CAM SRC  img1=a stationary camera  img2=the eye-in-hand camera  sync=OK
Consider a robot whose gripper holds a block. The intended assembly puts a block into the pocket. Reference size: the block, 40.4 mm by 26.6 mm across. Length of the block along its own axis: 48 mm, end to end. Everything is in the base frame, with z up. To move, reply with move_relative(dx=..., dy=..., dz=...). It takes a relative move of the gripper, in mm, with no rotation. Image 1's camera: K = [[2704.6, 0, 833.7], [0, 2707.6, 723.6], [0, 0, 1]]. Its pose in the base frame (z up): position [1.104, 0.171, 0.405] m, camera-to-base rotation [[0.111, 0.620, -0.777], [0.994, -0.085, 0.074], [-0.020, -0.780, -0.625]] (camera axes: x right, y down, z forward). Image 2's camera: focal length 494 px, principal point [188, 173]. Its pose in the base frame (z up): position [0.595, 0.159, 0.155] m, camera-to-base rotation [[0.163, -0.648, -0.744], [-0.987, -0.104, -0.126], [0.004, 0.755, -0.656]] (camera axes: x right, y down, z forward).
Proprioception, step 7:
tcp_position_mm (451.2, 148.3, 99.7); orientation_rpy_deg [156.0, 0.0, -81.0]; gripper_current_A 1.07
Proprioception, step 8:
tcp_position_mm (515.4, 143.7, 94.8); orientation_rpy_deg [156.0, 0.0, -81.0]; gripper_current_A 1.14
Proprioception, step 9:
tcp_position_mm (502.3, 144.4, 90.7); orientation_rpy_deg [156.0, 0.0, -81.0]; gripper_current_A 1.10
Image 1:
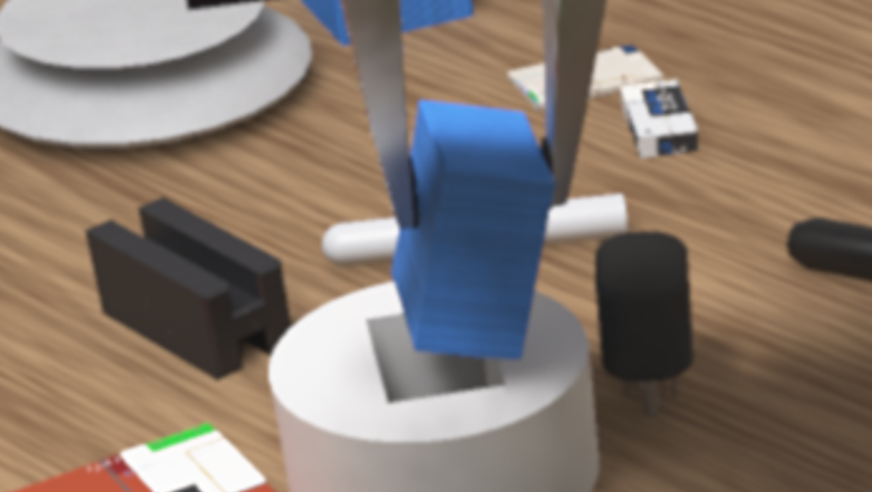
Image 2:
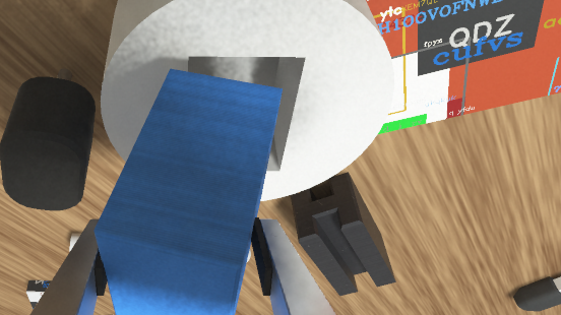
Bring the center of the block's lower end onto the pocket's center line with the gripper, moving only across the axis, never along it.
move_relative(dx=-2.8, dy=-6.4, dz=0.0)
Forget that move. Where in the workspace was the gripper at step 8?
(515.4, 143.7, 94.8)
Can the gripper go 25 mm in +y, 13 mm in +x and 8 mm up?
move_relative(dx=13.0, dy=25.0, dz=8.0)
